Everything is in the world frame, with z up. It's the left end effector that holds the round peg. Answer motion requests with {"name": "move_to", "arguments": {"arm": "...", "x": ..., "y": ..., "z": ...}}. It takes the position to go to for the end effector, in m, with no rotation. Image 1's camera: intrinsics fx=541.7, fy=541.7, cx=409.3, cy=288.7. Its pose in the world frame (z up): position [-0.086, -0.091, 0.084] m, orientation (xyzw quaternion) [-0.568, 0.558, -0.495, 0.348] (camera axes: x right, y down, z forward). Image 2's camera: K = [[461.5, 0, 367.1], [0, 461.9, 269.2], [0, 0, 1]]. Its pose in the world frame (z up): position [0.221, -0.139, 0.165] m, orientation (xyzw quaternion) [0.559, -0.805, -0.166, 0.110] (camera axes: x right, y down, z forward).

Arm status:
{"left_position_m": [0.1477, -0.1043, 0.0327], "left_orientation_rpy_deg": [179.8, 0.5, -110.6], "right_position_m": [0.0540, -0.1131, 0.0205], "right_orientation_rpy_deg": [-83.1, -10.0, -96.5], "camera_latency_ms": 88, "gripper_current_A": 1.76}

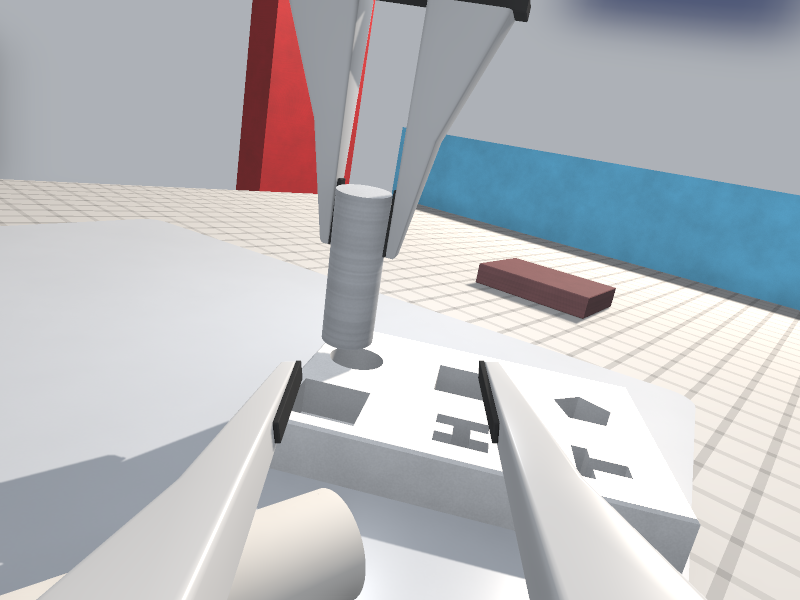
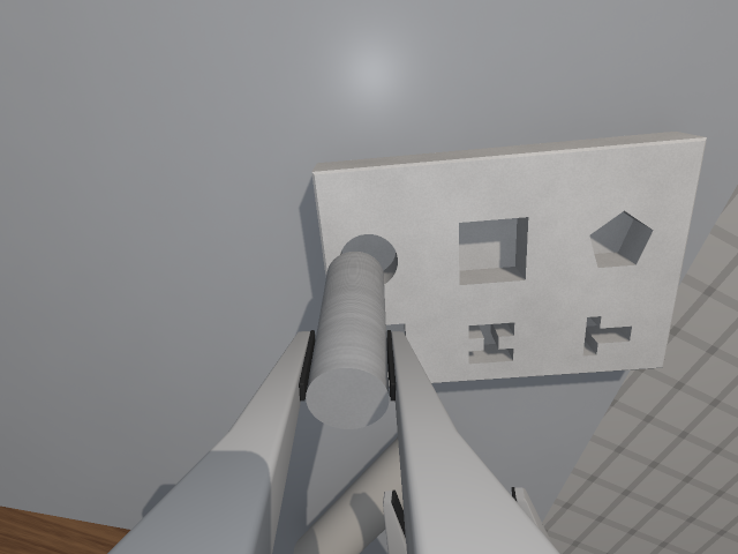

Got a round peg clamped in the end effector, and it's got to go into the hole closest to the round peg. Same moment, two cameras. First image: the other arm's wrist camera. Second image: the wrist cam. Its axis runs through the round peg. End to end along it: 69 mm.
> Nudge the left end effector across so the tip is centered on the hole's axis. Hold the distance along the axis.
{"name": "move_to", "arguments": {"arm": "left", "x": 0.1482, "y": -0.1103, "z": 0.0327}}
